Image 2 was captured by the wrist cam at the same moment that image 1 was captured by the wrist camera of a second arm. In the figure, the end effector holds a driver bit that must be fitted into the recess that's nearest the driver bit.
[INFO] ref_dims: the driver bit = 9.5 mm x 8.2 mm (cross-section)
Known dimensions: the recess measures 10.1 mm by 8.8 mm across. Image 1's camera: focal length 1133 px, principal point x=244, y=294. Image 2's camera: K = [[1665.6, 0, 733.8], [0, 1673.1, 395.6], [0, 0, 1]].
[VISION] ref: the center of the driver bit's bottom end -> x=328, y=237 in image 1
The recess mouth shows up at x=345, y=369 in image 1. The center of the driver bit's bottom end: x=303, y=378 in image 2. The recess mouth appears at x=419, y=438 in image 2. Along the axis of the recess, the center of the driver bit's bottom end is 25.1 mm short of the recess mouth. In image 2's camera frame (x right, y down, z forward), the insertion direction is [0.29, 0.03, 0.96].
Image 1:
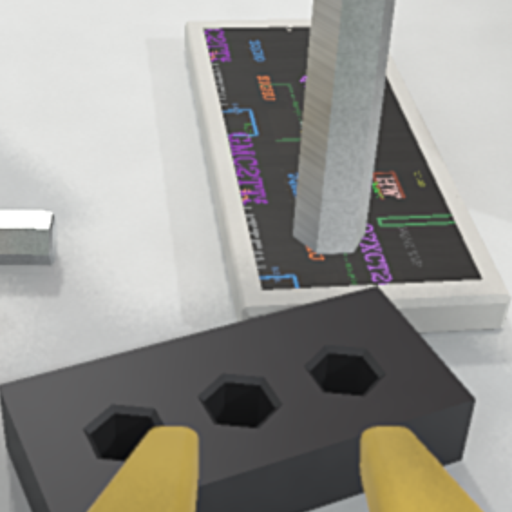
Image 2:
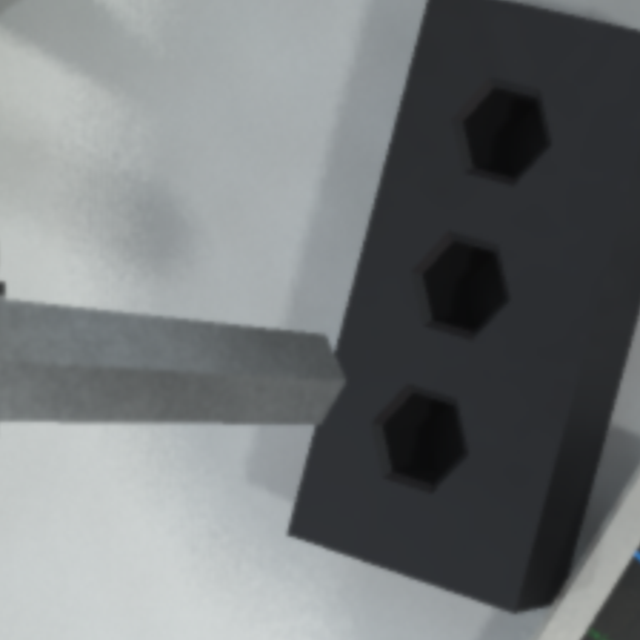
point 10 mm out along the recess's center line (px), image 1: x=351, y=316
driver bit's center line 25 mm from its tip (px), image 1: x=348, y=60
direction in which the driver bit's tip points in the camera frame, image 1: [-0.04, 0.79, 0.61]
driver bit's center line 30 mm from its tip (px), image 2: x=91, y=365
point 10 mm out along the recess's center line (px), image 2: x=372, y=437
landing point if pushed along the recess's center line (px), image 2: x=429, y=389
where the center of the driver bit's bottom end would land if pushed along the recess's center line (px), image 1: x=313, y=380
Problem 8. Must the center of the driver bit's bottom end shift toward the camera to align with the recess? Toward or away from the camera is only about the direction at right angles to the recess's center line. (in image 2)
no
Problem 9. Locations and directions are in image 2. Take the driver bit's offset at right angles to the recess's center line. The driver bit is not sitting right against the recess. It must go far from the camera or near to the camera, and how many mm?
Far from the camera, by 0.9 mm.
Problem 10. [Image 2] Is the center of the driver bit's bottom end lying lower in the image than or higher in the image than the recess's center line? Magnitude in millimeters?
higher, 5.3 mm
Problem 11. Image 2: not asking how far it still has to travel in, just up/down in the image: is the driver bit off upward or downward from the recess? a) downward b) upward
b
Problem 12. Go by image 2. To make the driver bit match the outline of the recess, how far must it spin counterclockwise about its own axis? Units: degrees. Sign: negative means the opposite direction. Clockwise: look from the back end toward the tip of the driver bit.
-12
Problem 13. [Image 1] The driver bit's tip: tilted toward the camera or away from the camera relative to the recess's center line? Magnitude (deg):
toward, 1°
